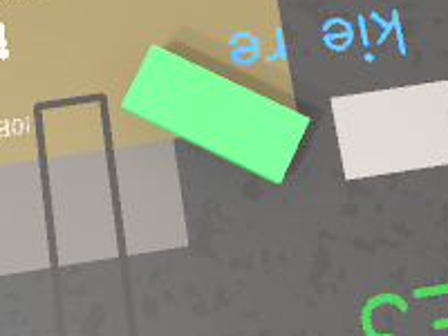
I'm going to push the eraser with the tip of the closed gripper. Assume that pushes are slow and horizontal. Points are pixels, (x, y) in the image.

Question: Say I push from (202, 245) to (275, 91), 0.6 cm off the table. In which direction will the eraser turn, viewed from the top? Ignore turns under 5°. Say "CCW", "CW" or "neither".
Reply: CCW
